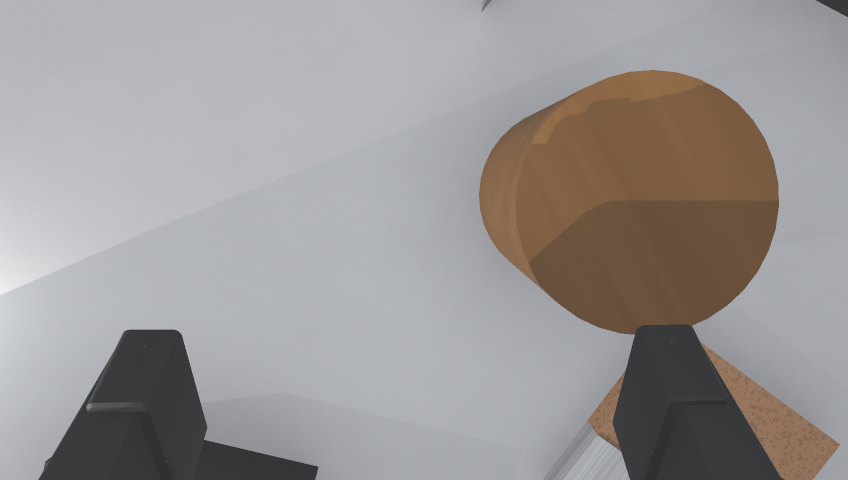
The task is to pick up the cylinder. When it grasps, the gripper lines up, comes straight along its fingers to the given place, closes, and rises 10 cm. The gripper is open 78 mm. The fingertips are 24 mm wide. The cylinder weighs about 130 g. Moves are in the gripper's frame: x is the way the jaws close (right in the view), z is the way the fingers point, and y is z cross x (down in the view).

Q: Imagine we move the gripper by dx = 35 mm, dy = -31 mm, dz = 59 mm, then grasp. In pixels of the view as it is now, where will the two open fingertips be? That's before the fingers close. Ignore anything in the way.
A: (389, 90) and (730, 89)

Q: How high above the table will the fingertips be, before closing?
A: 73 mm

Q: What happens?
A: A finger hits the cylinder on the way in.

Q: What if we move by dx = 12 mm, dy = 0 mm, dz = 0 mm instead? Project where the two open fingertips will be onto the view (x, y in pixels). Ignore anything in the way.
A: (261, 381) and (686, 376)

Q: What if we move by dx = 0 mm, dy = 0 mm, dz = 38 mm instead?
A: (238, 256) and (579, 254)

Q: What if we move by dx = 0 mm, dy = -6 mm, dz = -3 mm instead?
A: (185, 374) and (633, 369)

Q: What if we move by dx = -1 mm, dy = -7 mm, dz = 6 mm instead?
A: (193, 329) and (617, 325)

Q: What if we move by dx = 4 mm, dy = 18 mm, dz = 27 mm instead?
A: (258, 346) and (595, 343)
